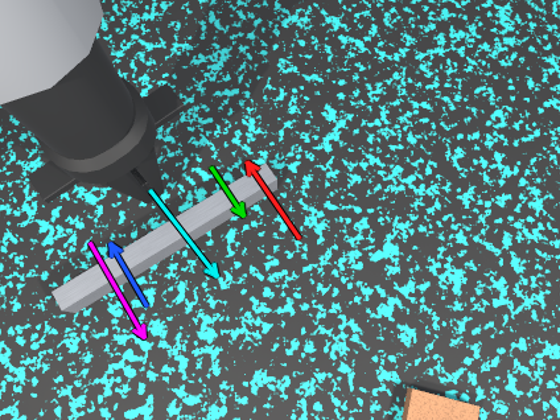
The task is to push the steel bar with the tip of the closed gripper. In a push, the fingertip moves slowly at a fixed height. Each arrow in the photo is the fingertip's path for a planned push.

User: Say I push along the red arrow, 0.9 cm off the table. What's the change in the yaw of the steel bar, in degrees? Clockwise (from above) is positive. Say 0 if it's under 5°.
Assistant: -18
